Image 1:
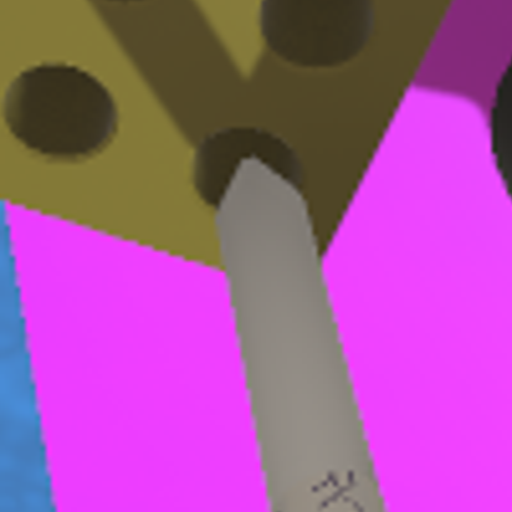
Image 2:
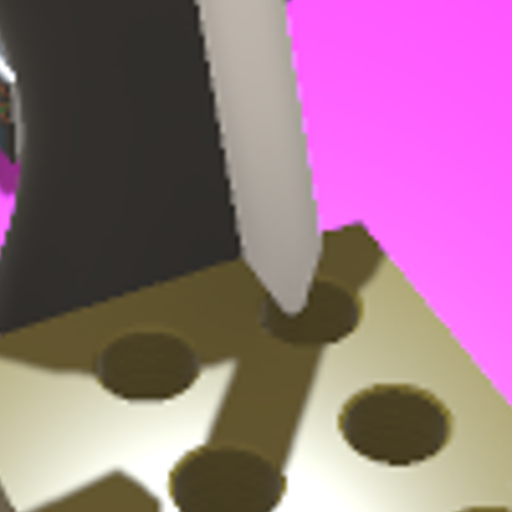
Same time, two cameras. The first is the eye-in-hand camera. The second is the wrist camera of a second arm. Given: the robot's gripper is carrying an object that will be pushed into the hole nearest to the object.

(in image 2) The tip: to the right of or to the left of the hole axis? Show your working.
Tip at (293, 308), hole at (309, 309)
Gap along the axis ≈ 1.2 mm
Pushed straight in, it lands at (292, 315)
Its miss has a component of 16.8 px to the left
Scale that way ≈ 8.68 px/mm
Offset = 16.8 / 8.68 = 1.9 mm
Answer: Left

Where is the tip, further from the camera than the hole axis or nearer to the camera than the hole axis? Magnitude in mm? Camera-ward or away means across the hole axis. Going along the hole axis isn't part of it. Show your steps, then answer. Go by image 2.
Image 2: tip at (293, 308), hole at (309, 309)
Image 1: tip at (250, 166), hole at (245, 176)
Let g be the gap along the axis, d the offset away from image 2's camera, and s the offset to the right in image 2
s ≈ -1.9 mm
In image 2 it looks 0.0 mm out along the axis: 0.74 g + 0.68 d = 0.0
In image 1 it looks 0.4 mm across the axis (right is positive): 0.74 d - 0.67 s = 0.4
Solving: g = 1.1 mm, d = -1.2 mm
Answer: Nearer, 1.2 mm

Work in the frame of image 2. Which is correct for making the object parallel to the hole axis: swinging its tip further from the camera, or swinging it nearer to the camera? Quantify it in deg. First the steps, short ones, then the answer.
If it were straight, the object would be seen about 48° from end-on
It's seen about 57° from end-on
Its tail end leans 57 - 48 = 9° further from the camera, so its tip points nearer to the camera
Answer: Further, 9°

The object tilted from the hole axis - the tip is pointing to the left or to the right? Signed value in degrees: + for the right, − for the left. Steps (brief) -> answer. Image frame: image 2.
Tip at (293, 308)
30 mm back along its center line: (254, 77)
If it were straight, that would be at (298, 97)
The difference has a component of 45.6 px to the left
At about 9.45 px/mm, that's 45.6 / 9.45 = 4.8 mm
Its tail end leans asin(4.8 / 30) = 9° that way, so its tip points to the right
Answer: 9

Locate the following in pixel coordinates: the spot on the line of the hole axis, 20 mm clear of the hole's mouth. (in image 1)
(226, 306)

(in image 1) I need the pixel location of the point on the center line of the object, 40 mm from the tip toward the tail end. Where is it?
(315, 457)

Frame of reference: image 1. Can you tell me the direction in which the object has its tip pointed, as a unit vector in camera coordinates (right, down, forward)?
[-0.22, -0.45, 0.87]

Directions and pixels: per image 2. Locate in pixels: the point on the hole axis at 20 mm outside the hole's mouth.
(314, 173)

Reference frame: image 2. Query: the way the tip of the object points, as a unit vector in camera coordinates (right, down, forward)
[0.14, 0.79, 0.59]

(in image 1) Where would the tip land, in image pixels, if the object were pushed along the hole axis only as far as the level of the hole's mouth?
(250, 159)

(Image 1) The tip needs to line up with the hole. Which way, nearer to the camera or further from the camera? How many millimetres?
Further, 2.3 mm

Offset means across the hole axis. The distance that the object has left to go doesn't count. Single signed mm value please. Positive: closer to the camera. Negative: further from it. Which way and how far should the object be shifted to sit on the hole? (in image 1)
-2.3
